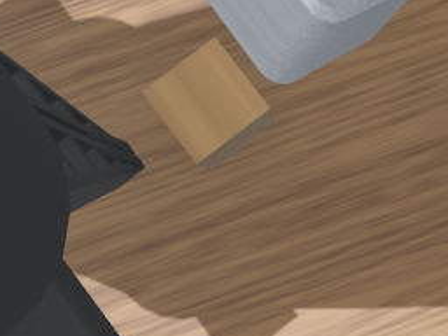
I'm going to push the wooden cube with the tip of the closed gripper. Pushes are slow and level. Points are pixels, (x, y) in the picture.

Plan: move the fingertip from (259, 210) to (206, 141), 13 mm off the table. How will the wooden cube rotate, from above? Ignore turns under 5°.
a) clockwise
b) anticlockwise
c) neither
a
